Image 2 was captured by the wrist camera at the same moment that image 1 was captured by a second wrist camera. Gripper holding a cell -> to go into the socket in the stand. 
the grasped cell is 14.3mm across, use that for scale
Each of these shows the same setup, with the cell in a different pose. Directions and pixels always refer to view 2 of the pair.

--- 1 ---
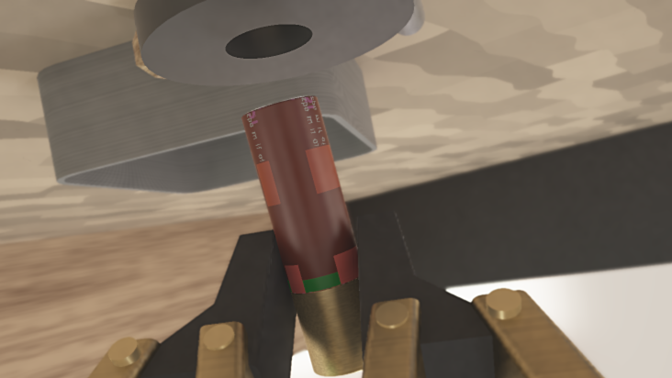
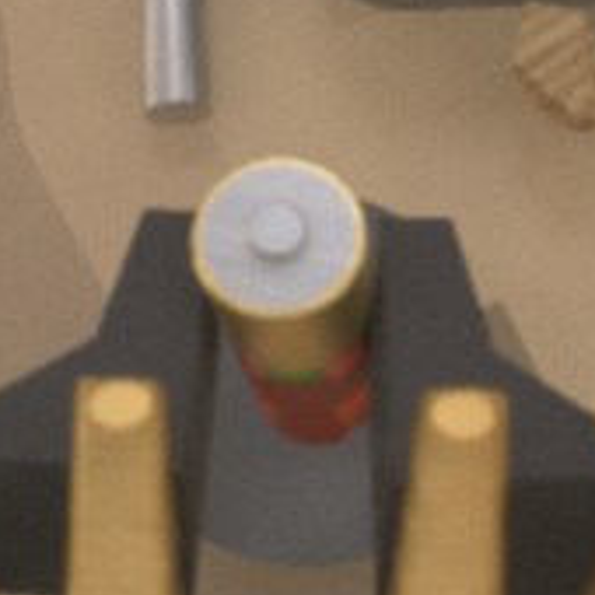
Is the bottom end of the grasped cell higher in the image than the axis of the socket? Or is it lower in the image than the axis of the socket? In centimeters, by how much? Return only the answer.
0.25 cm lower
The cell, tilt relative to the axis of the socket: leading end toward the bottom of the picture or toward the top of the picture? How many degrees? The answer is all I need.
8 deg down
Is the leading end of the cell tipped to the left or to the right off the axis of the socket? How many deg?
3 deg right

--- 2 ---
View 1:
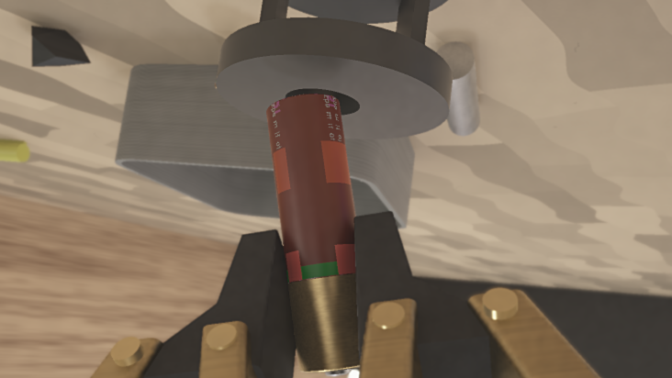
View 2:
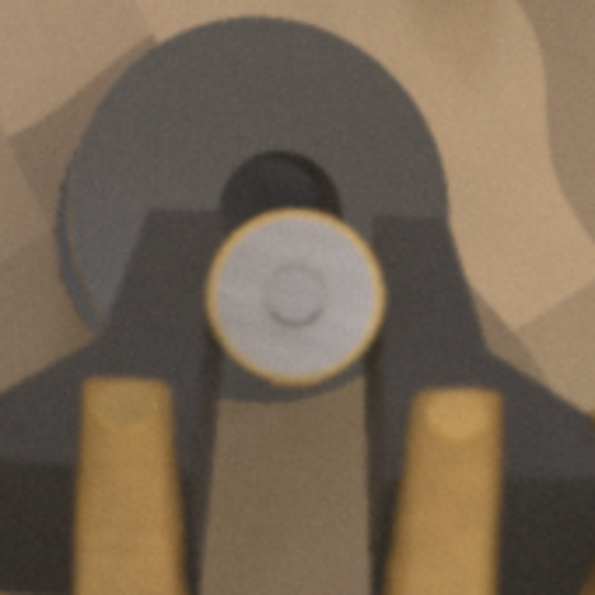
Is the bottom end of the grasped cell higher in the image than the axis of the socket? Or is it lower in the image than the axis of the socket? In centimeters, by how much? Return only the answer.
1.51 cm lower
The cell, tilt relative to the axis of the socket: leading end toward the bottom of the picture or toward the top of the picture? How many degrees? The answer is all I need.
3 deg down
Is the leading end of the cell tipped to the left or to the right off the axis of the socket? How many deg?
15 deg right

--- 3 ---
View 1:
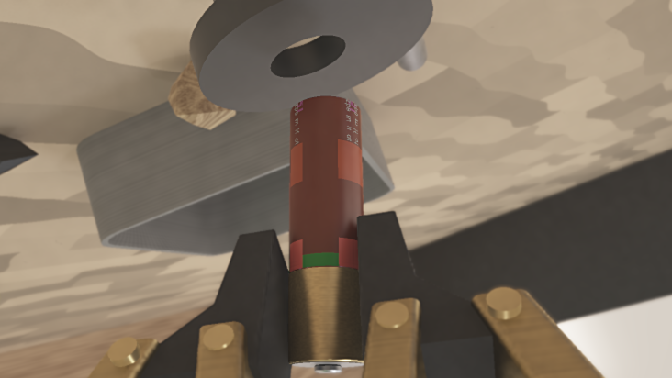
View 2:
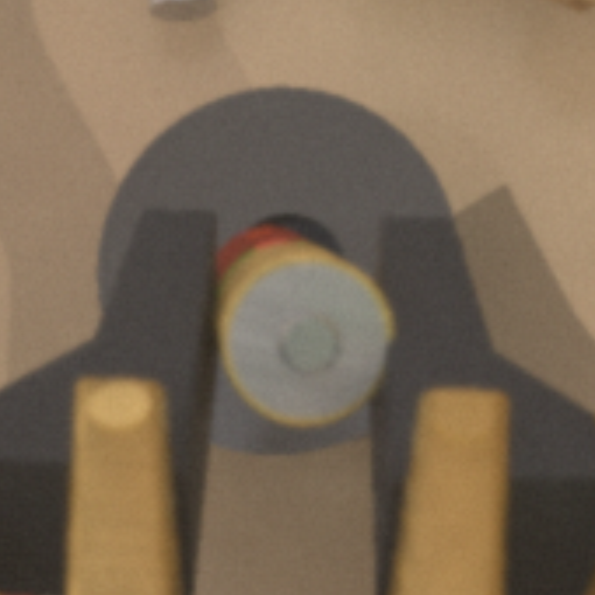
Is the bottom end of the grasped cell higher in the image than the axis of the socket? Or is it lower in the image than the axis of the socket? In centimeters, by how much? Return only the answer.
0.26 cm lower
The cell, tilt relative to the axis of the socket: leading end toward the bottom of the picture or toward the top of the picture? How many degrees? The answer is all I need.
11 deg up
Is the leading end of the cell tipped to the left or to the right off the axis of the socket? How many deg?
15 deg left
